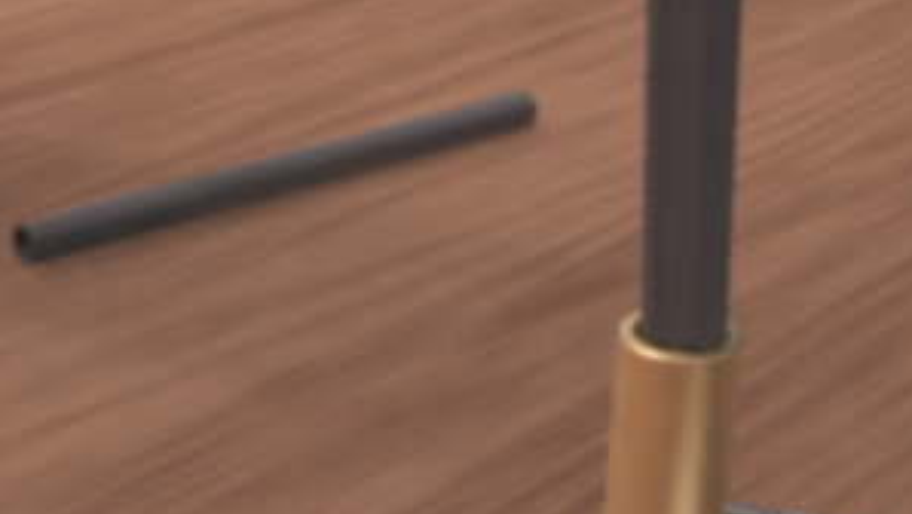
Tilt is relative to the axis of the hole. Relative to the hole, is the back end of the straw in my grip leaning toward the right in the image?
No
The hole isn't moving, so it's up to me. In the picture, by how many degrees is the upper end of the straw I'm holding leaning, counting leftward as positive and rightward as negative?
2.7°
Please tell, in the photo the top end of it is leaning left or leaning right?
left
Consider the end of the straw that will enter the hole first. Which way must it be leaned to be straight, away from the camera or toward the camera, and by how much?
Toward the camera, 10.2°
